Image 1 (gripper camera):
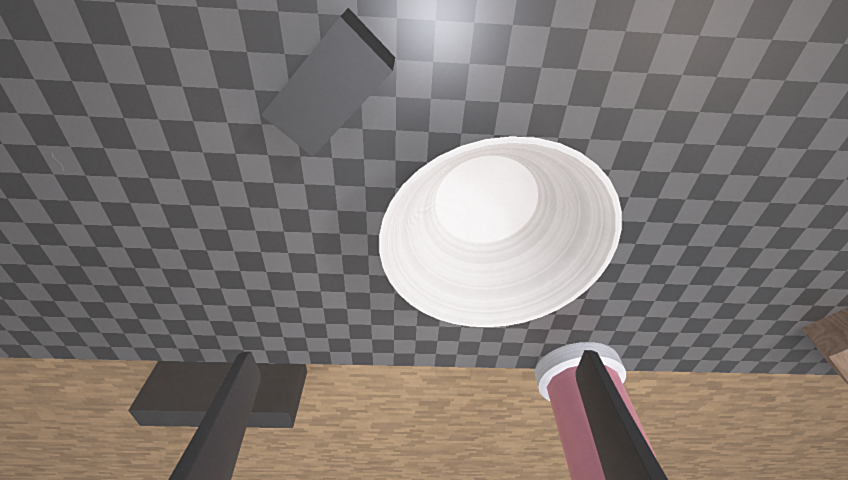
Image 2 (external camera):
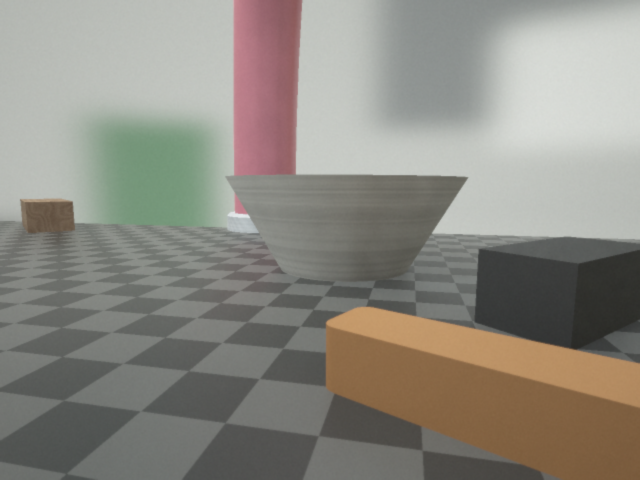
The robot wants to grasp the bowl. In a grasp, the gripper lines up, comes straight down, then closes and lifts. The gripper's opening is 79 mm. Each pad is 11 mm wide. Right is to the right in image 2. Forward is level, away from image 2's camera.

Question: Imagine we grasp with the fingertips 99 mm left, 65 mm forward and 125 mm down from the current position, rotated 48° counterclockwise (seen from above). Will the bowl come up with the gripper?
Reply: No
